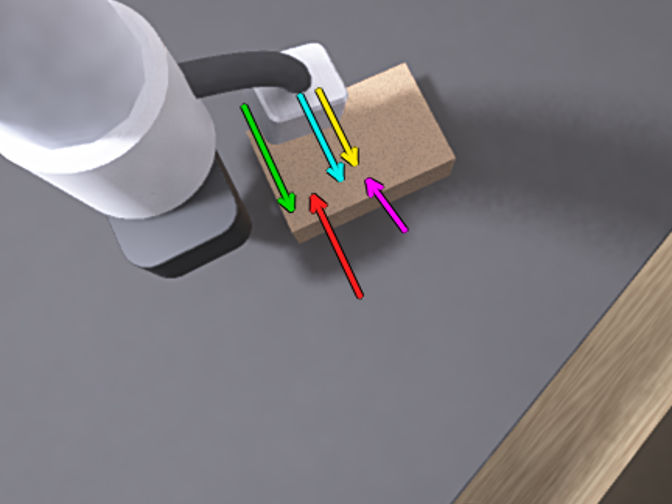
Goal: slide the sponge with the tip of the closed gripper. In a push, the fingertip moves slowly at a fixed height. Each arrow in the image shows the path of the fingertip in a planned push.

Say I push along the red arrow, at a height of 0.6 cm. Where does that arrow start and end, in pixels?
From [360, 296] to [313, 196]

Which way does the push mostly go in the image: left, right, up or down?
up

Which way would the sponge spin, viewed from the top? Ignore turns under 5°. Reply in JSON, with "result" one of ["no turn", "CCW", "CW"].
{"result": "CW"}
